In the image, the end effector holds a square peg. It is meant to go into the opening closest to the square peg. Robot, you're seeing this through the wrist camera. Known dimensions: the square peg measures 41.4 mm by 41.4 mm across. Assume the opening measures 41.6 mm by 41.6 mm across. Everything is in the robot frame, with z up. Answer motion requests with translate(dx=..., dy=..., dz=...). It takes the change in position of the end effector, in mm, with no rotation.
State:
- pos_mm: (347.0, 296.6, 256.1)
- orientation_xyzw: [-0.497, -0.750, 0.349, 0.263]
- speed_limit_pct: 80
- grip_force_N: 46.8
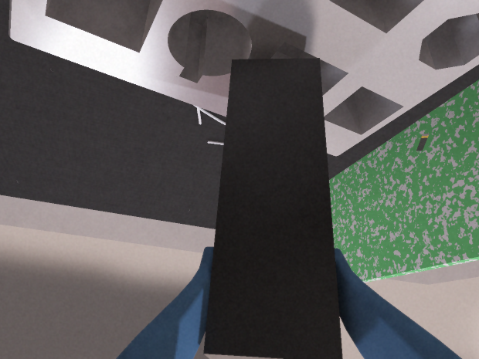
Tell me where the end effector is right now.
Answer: (347.0, 296.6, 256.1)
